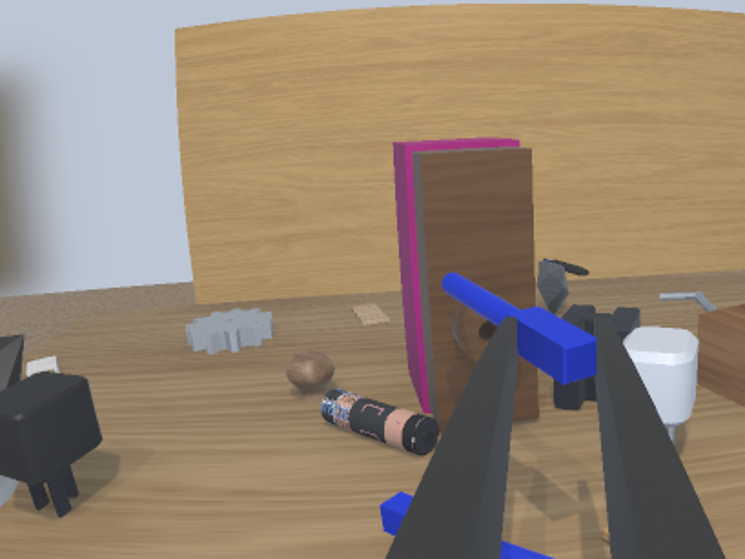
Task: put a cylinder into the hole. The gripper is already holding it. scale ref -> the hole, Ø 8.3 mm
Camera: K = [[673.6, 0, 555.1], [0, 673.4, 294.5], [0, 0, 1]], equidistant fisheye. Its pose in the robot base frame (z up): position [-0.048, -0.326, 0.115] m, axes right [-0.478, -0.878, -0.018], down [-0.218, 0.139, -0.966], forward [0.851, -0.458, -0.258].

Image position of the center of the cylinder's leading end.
(451, 283)
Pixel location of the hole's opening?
(491, 332)
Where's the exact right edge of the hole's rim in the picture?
(502, 331)
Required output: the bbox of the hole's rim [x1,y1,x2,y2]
[479, 320, 502, 343]
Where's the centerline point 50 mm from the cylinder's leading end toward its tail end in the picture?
(534, 333)
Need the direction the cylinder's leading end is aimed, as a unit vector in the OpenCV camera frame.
[-0.54, -0.27, 0.80]
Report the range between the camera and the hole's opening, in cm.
23.0 cm
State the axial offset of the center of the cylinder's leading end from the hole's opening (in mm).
11.6 mm
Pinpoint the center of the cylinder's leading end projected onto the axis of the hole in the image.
(499, 342)
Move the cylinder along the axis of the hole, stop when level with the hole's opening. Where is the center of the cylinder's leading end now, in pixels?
(445, 275)
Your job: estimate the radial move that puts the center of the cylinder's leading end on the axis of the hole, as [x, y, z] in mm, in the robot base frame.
[-2.4, -14.2, -21.4]
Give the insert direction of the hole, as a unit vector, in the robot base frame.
[0.99, -0.17, 0.00]
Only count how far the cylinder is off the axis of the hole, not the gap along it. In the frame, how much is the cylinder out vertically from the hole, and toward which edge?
21.1 mm, toward the top edge
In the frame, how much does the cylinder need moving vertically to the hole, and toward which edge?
21.1 mm, toward the bottom edge
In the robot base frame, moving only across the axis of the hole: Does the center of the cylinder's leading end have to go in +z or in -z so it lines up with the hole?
-z
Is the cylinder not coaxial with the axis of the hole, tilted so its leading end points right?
no
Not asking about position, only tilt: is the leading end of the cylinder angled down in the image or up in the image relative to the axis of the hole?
up
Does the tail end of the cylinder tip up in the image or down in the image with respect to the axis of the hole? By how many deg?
down, 3°
